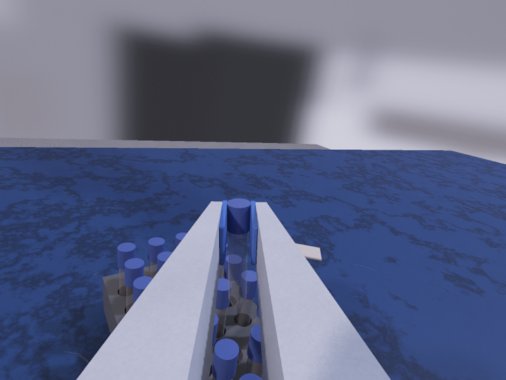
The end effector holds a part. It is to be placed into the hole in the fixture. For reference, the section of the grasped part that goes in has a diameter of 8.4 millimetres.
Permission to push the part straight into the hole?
Not yet. Swing the part's rear end 6 degrees right, pivoting on its bottom. Shift the part 1 mm right. Then slide it straight in.
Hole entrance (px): [232, 354]
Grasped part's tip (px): [237, 309]
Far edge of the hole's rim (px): [234, 346]
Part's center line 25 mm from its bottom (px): [237, 266]
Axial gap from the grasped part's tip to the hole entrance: 29 mm
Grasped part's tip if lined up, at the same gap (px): [239, 311]
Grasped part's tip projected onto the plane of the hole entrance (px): [230, 353]
